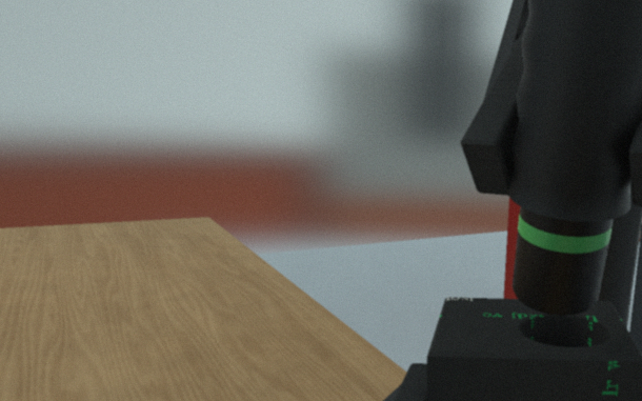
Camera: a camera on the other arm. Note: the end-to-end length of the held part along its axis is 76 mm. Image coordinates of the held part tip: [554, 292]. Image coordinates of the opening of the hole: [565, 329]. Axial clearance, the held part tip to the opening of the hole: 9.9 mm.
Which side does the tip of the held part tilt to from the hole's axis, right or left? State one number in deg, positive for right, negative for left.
-5
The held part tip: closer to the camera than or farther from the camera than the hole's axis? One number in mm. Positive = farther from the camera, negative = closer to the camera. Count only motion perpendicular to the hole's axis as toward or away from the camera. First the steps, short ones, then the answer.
Tip at [554, 292], hole at [565, 329]
Gap along the axis ≈ 9.9 mm
Pushed straight in, it lands at [552, 343]
Its miss has a component of 15.0 px closer to the camera
Scale that way ≈ 1.87 px/mm
Offset = 15.0 / 1.87 = 8.0 mm
Answer: -8.0
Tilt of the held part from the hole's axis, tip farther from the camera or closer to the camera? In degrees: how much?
farther, 13°
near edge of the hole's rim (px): [565, 346]
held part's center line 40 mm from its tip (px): [587, 68]
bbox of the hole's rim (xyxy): [520, 314, 611, 346]
